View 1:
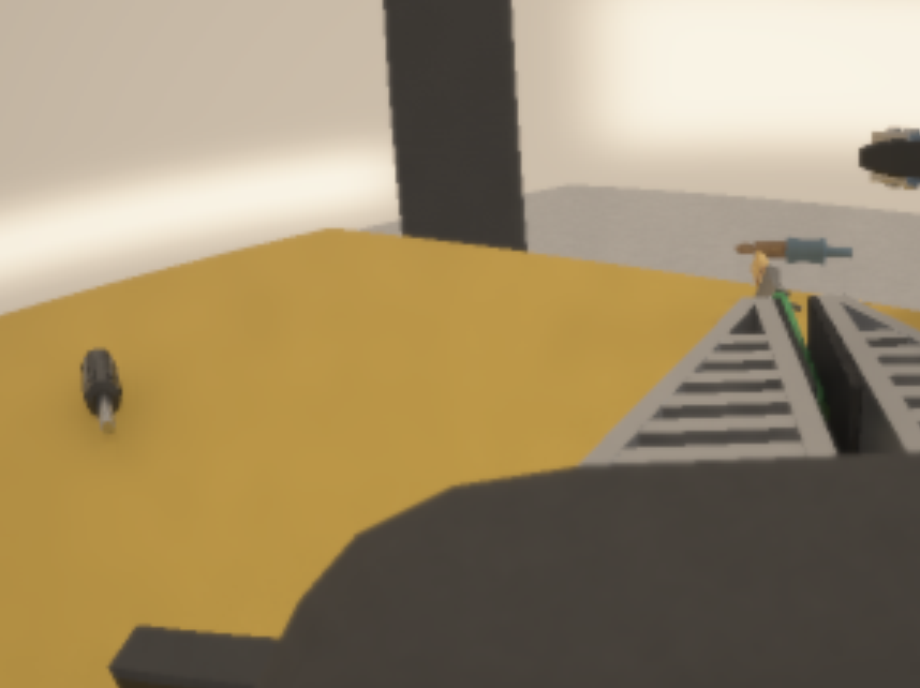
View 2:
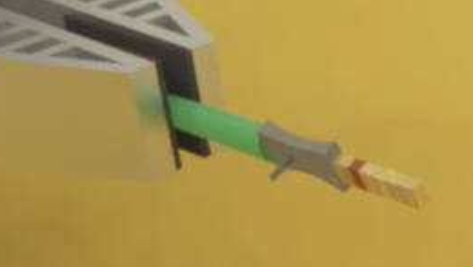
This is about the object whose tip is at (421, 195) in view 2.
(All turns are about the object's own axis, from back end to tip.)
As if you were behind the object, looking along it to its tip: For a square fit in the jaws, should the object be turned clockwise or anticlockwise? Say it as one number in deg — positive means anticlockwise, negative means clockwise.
21
